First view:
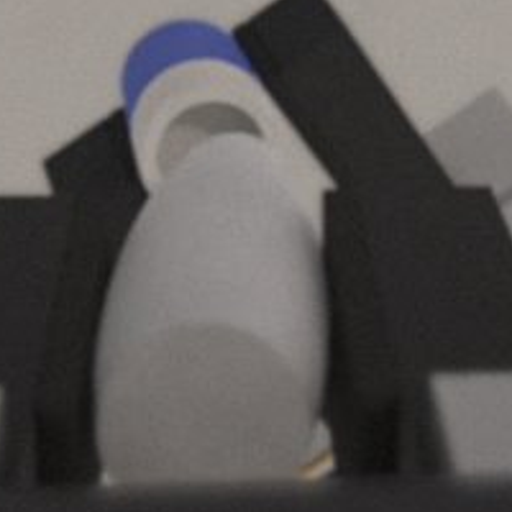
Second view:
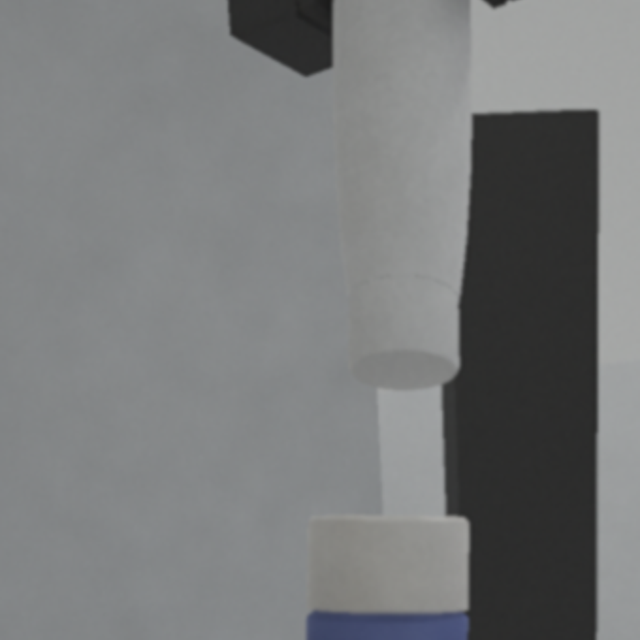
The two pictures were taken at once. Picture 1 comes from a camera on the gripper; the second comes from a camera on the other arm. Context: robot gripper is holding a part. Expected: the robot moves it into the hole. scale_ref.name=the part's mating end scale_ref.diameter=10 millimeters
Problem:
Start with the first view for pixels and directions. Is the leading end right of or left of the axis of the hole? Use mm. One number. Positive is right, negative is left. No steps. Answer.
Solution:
+0.8

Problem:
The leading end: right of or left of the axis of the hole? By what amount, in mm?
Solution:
Right, 0.8 mm

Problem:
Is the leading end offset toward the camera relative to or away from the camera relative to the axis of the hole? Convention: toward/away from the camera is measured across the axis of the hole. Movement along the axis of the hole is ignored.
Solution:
Toward

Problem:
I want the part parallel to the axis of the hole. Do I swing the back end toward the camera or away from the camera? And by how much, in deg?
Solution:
Away, 14 deg
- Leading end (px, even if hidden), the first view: (233, 188)
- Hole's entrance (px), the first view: (211, 154)
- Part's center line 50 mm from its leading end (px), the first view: (215, 331)
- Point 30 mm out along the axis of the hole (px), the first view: (259, 284)
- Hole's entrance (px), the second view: (388, 516)
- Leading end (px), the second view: (403, 371)
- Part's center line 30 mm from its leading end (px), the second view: (402, 89)
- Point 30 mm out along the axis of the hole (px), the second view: (394, 185)
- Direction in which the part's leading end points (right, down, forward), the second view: [0.02, 0.95, -0.32]
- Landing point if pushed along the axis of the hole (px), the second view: (401, 517)
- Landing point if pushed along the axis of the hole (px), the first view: (214, 138)
